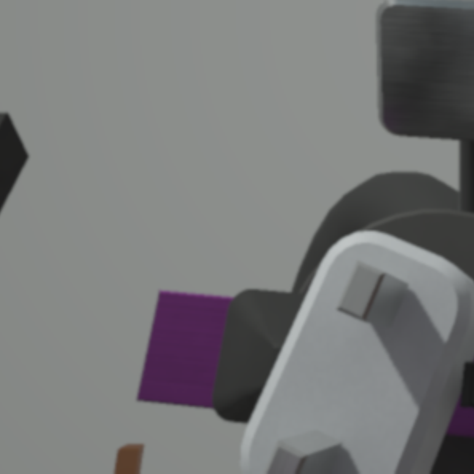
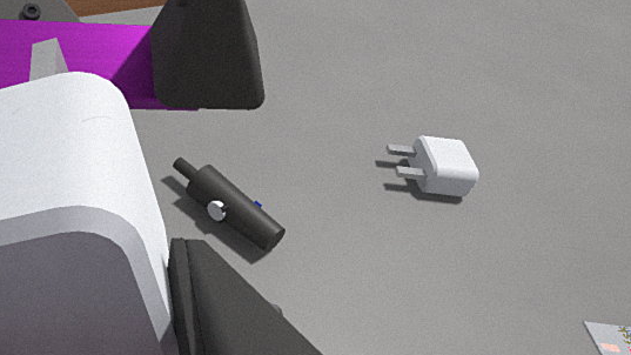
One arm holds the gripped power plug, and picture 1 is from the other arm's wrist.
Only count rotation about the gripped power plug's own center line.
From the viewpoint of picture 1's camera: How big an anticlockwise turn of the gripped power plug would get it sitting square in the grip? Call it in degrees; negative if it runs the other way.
17

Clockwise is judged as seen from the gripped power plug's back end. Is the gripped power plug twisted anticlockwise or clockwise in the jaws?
anticlockwise

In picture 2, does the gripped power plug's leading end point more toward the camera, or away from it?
away
